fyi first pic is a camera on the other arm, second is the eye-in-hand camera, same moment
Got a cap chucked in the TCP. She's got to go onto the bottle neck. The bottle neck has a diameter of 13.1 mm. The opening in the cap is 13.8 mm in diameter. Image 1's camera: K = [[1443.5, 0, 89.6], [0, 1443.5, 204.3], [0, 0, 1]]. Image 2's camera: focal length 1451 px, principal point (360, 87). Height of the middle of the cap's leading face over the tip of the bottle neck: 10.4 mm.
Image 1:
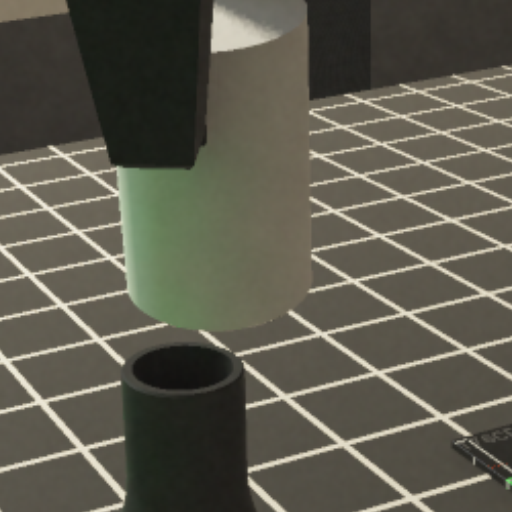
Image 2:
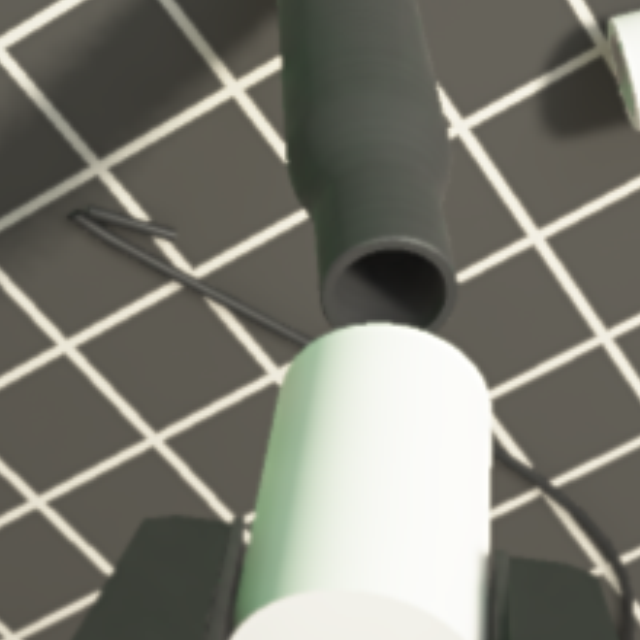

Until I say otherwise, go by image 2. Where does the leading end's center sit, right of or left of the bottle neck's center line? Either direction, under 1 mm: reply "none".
left
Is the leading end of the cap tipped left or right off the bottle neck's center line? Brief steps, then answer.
Leading end at (384, 406)
20 mm back along its center line: (364, 583)
If it were straight, that would be at (407, 584)
The difference has a component of 42.3 px left
At about 13.07 px/mm, that's 42.3 / 13.07 = 3.2 mm
Its back end leans asin(3.2 / 20) = 9° that way, so its leading end points right
Answer: right
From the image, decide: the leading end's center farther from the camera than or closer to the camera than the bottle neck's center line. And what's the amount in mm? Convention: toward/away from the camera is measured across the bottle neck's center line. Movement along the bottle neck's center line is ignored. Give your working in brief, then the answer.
Image 2: leading end at (384, 406), bottle neck at (389, 295)
Image 1: leading end at (219, 281), bottle neck at (182, 367)
Let g be the gap along the axis, d the offset away from image 2's camera, and s the offset to the right in image 2
s ≈ -1.9 mm
In image 2 it looks 9.5 mm out along the axis: 0.61 g + 0.79 d + 0.01 s = 9.5
In image 1 it looks 8.5 mm out along the axis: 0.9 g + 0.44 s = 8.5
Solving: g = 10.4 mm, d = 4.0 mm
Answer: 4.0 mm farther
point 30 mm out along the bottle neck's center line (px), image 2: (426, 539)
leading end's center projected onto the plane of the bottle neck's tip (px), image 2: (374, 331)
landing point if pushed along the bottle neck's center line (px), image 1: (221, 373)
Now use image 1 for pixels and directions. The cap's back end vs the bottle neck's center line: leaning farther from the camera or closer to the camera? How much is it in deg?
9° closer
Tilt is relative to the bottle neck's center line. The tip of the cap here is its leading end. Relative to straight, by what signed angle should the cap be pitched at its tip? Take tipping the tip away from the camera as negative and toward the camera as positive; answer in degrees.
+9°
